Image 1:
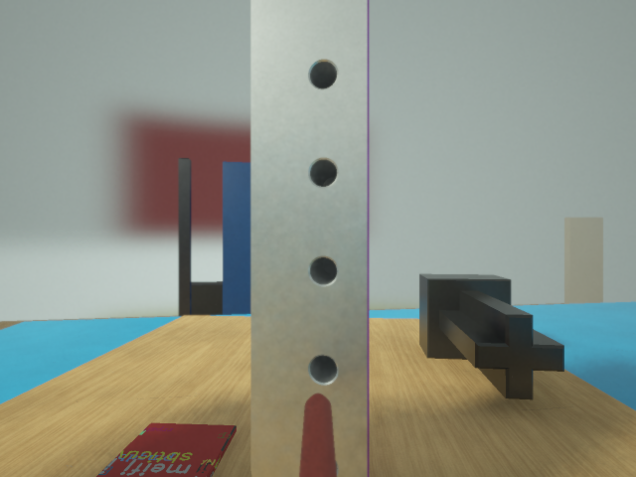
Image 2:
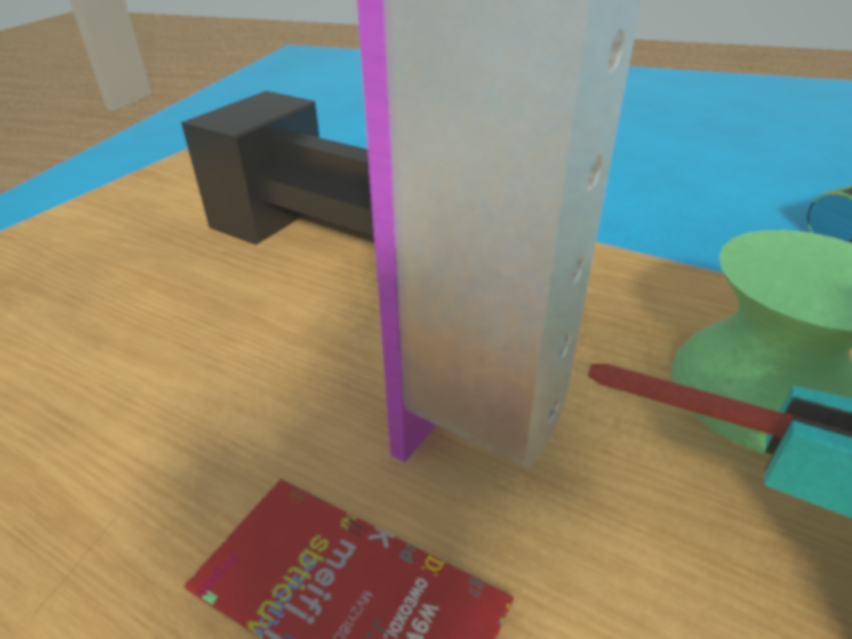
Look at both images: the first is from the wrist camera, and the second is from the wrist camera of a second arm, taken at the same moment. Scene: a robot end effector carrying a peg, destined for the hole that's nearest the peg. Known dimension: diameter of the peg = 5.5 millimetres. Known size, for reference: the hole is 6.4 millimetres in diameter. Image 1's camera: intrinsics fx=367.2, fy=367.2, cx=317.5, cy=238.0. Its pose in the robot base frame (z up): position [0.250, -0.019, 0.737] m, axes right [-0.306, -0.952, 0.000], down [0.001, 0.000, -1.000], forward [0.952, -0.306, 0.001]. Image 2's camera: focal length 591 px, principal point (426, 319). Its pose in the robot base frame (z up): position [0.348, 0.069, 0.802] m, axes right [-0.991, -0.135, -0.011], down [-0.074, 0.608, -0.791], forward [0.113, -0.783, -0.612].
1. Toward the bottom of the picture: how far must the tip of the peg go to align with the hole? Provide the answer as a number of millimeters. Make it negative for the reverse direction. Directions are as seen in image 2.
-3.3
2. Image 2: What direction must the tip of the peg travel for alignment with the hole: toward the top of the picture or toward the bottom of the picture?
up
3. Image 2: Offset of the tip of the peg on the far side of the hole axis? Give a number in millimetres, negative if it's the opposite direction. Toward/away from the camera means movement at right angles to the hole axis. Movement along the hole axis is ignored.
2.5
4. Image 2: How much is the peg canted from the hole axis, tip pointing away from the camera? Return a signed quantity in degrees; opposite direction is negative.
-6
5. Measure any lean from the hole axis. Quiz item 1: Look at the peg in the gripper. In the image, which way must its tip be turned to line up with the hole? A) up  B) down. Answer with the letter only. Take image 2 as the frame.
A
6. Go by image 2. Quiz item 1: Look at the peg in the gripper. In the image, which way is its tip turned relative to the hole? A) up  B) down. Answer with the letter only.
B
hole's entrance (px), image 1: (323, 369)
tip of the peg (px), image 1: (317, 400)
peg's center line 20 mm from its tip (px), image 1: (317, 457)
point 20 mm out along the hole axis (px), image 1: (310, 409)
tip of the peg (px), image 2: (589, 370)
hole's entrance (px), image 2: (564, 346)
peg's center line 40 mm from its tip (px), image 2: (769, 421)
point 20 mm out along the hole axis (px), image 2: (645, 376)
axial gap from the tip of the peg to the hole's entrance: 7.1 mm
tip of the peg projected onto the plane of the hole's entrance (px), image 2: (562, 359)
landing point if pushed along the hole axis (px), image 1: (322, 387)
